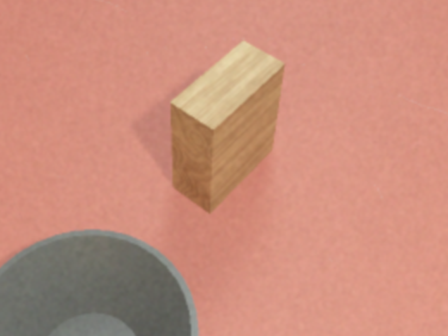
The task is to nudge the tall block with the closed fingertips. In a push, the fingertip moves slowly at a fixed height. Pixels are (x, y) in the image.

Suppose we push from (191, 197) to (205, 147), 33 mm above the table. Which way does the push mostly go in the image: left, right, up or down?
up

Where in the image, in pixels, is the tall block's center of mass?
(226, 128)

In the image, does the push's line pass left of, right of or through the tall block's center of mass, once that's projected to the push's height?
Left of it

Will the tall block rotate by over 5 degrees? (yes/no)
yes
